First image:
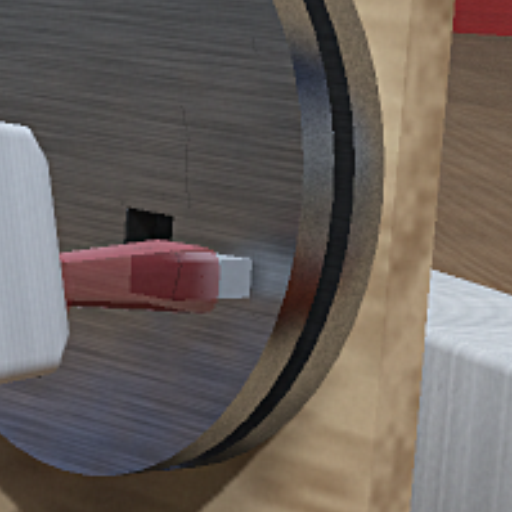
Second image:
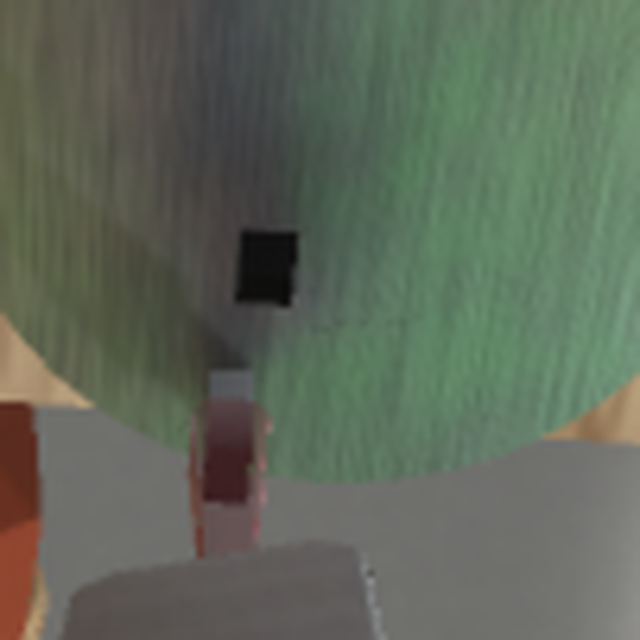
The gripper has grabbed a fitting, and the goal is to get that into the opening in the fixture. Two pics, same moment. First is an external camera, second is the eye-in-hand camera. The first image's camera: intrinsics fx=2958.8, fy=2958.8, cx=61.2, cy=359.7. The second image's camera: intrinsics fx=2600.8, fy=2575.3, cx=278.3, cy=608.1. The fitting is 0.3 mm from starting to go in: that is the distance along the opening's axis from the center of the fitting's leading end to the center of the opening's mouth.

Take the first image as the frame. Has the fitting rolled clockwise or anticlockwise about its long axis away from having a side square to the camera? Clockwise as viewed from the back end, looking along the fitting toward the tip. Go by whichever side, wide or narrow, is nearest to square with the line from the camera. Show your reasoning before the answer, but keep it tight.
Across its tip, its midline runs from (228, 293) to (231, 255)
Square to the camera, that would run from (230, 293) to (228, 255)
So it's rolled about 9° clockwise
So: clockwise
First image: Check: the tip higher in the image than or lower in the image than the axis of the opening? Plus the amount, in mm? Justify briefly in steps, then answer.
Tip at (229, 274), opening at (147, 235)
Gap along the axis ≈ 0.3 mm
Pushed straight in, it lands at (232, 274)
Its miss has a component of 41.8 px toward the bottom of the picture
Scale that way ≈ 12.45 px/mm
Offset = 41.8 / 12.45 = 3.4 mm
So: lower, 3.4 mm
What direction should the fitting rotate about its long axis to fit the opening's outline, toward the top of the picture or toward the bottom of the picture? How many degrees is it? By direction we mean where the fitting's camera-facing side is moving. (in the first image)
down, 1°
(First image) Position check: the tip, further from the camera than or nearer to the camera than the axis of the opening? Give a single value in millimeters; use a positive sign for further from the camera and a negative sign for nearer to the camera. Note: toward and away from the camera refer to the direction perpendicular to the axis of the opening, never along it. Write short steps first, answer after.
The first image: tip at (229, 274), opening at (147, 235)
The second image: tip at (228, 396), opening at (265, 268)
Let g be the gap along the axis, d the offset away from the first image's camera, and s the offset downward in the first image
s ≈ 3.4 mm
In the first image it looks -6.4 mm out along the axis: 0.75 g + 0.66 d - 0.01 s = -6.4
In the second image it looks 8.8 mm out along the axis: 0.53 g - 0.85 d + 0.07 s = 8.8
Solving: g = 0.2 mm, d = -9.9 mm
So: -9.9
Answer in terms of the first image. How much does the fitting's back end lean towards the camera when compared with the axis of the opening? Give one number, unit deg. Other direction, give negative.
+4
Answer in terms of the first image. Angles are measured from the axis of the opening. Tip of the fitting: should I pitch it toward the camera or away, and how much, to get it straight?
Toward, 4°
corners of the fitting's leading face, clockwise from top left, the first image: (209, 252), (253, 259), (250, 297), (206, 289)
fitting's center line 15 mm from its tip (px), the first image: (92, 279)
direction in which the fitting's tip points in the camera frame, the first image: [0.73, -0.05, 0.68]
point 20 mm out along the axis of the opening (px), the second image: (265, 443)
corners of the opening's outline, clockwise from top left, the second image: (241, 230), (297, 234), (289, 305), (235, 301)
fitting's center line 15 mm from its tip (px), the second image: (227, 539)
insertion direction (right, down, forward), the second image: [0.00, -0.64, 0.77]
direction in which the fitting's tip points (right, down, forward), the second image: [-0.01, -0.68, 0.73]
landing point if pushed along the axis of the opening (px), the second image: (228, 393)
